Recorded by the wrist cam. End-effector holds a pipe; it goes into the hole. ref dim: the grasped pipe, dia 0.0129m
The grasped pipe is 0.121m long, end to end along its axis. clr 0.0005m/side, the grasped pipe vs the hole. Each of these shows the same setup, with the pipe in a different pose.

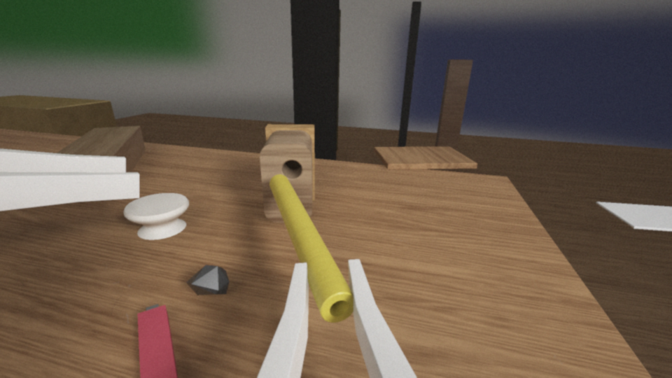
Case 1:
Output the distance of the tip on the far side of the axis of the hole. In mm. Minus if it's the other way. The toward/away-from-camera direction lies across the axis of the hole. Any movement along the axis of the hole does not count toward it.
7.2
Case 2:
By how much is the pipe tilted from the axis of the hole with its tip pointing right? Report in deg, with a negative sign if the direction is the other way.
-15
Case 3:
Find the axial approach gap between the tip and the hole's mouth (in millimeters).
12.3 mm

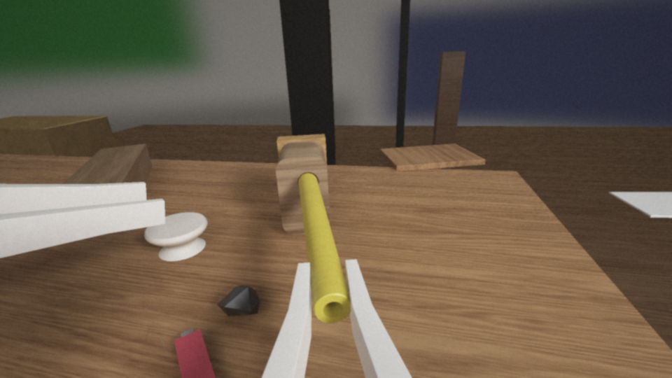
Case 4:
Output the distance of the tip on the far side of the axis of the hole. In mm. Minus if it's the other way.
-2.3
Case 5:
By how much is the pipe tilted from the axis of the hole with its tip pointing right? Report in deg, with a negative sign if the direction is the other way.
-4
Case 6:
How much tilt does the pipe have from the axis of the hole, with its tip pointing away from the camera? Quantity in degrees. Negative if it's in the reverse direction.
0
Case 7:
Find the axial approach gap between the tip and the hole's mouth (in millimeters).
5.6 mm

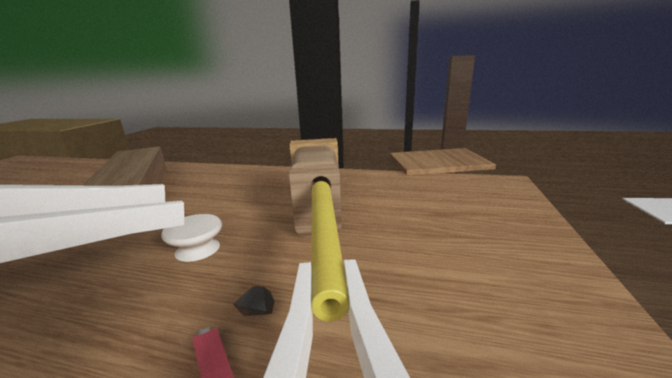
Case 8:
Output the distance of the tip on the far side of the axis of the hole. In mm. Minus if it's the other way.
0.3
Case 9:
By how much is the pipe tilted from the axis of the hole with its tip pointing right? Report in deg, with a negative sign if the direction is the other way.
-1
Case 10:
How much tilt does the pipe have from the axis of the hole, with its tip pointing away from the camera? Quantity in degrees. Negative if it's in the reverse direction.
3
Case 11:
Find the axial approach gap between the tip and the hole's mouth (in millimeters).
7.6 mm

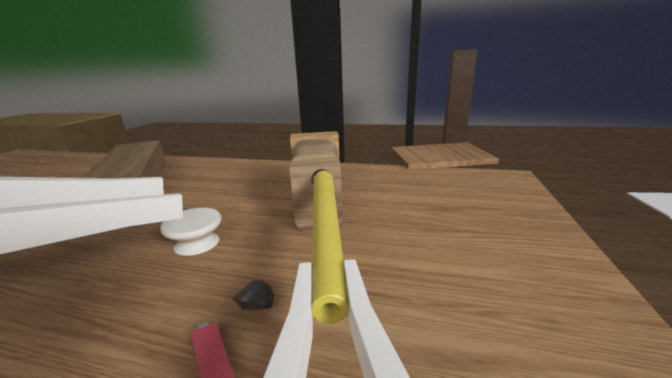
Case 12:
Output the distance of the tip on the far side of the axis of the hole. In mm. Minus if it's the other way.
-2.0
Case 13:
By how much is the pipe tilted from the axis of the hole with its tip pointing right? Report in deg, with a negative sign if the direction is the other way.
0
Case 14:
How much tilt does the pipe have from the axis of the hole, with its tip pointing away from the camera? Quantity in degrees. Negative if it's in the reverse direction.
0
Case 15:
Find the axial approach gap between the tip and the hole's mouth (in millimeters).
6.3 mm

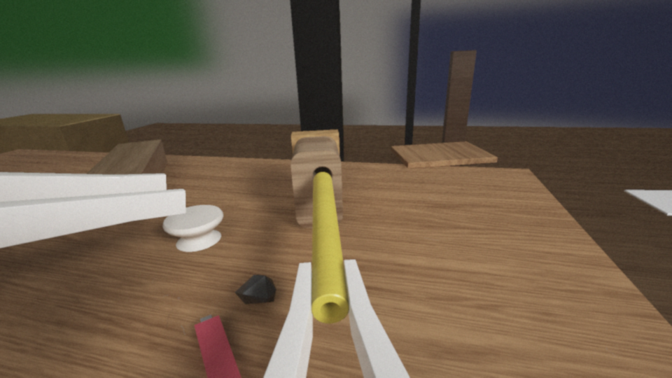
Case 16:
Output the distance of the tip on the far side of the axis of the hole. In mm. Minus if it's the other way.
0.0
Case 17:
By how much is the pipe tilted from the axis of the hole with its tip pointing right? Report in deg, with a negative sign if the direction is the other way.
0
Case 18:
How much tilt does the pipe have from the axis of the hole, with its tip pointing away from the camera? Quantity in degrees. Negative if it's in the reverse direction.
0
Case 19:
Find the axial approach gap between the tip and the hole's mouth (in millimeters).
9.5 mm

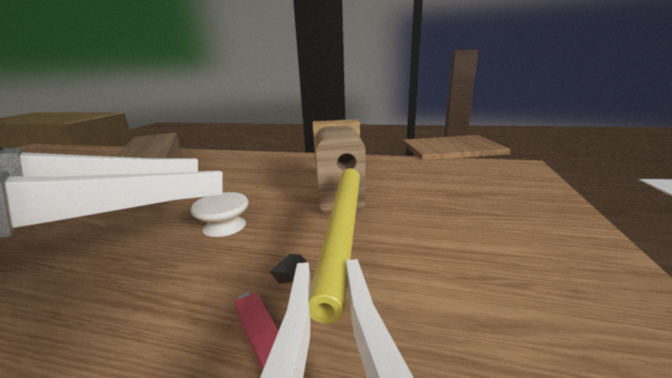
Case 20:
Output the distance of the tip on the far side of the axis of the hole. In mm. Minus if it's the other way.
4.6
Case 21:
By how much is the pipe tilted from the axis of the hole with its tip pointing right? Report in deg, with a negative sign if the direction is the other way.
10
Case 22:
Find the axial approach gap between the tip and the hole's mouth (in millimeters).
18.1 mm

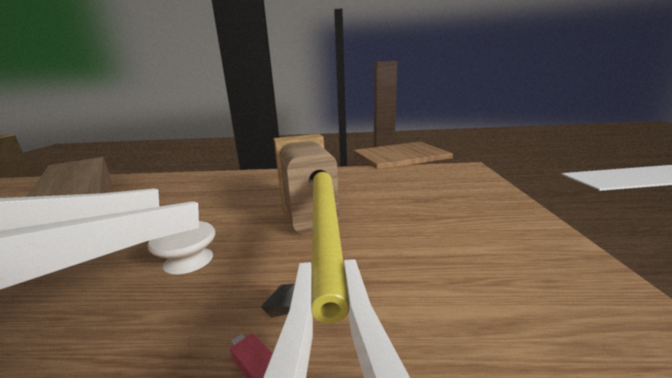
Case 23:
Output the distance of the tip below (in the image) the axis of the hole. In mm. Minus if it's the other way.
-1.4
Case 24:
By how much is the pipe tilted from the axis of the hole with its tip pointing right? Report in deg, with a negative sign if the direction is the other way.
13
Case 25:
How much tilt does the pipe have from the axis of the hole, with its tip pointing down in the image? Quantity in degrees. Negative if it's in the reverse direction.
-2
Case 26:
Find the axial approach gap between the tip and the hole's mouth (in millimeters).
7.6 mm

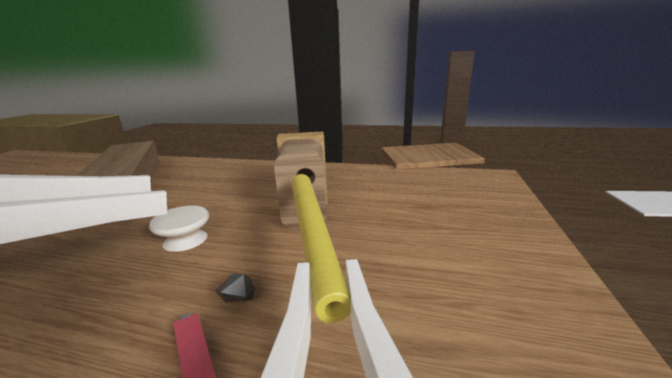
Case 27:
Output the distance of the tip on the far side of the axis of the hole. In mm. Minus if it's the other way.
-1.4
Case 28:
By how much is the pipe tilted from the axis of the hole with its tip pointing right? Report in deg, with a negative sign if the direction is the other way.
-7
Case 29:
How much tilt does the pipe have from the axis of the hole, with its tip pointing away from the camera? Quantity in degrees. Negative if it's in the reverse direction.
2
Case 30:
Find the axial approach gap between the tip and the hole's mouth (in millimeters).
15.4 mm
